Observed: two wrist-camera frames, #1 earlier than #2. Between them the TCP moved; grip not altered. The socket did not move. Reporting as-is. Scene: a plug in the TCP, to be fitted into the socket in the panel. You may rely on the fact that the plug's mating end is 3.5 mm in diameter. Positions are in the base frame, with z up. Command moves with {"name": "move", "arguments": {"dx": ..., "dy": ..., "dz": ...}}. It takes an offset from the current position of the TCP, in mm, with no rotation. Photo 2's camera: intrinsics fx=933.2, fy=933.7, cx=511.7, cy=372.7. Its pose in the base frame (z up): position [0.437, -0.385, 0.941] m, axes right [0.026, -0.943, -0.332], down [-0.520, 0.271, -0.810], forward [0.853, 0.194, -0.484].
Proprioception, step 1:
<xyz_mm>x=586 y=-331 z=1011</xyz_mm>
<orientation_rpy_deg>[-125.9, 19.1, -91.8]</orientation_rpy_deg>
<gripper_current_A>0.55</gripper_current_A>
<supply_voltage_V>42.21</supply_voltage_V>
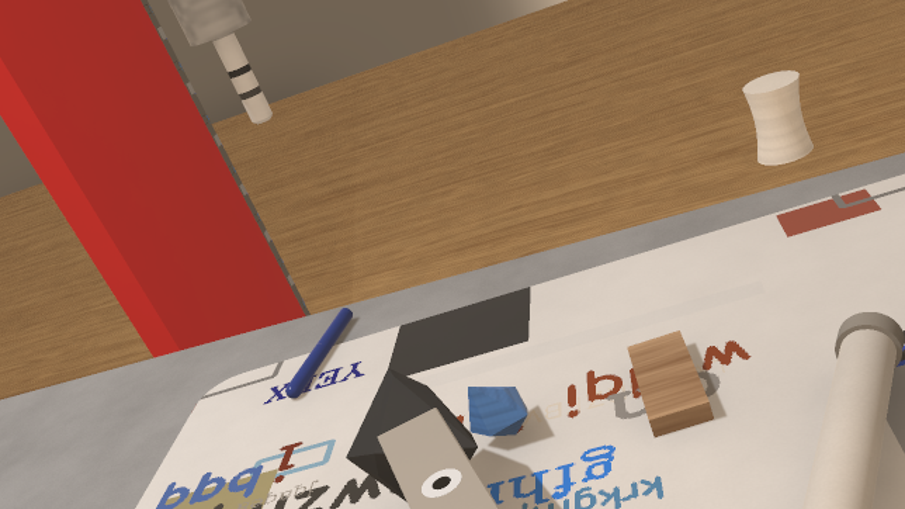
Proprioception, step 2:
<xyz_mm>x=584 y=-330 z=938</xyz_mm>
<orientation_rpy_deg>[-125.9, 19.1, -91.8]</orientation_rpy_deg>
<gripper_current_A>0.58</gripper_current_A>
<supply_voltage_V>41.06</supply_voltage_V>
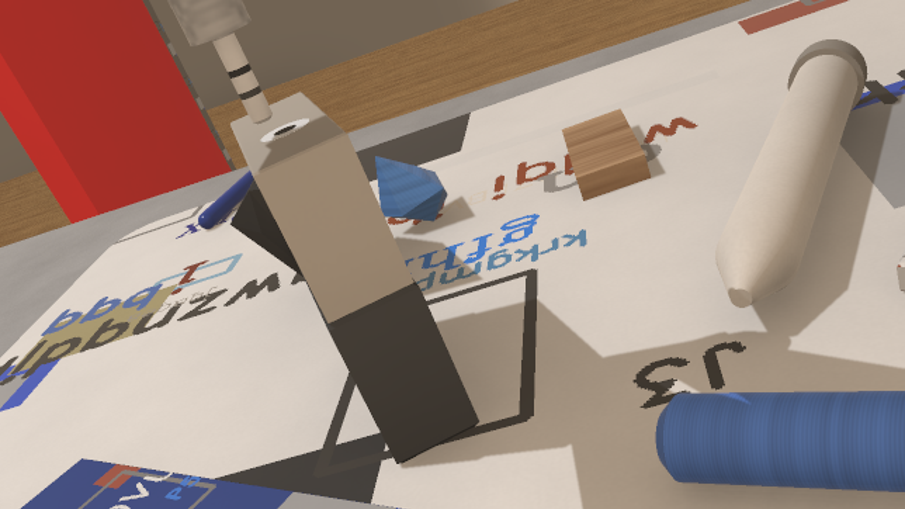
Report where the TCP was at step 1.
x=586 y=-331 z=1011

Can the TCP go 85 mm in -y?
{"name": "move", "arguments": {"dx": 0, "dy": -85, "dz": 0}}
